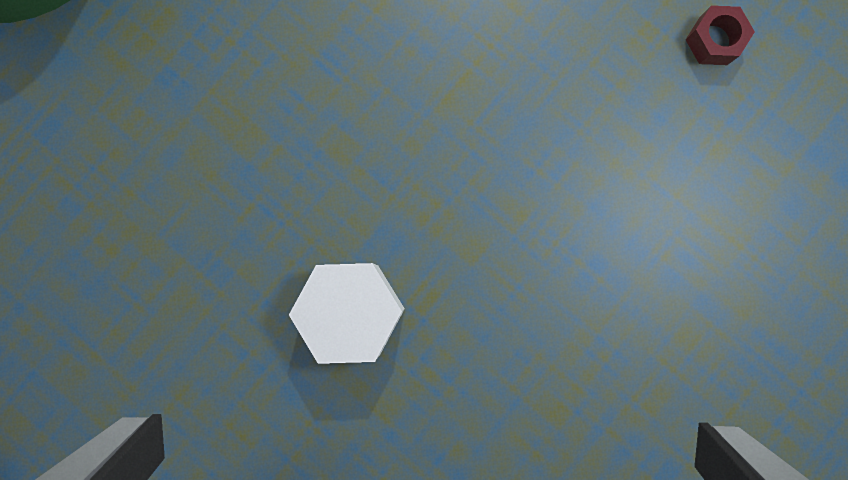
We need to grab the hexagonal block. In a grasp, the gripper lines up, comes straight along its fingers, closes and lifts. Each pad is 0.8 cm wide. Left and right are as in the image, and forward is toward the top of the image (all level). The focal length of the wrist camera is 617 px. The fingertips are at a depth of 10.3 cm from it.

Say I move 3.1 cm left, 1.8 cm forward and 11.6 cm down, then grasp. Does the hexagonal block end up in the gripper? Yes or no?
Yes

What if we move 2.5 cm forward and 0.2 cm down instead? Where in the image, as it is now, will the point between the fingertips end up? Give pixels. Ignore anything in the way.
[428, 291]
